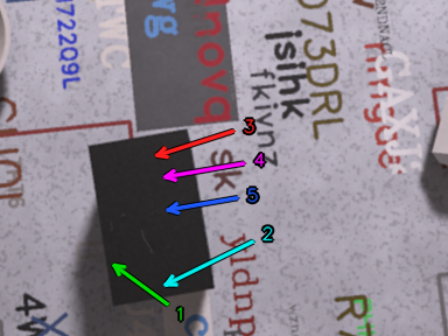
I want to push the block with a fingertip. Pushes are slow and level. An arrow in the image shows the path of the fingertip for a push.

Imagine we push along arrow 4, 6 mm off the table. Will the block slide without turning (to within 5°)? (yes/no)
no
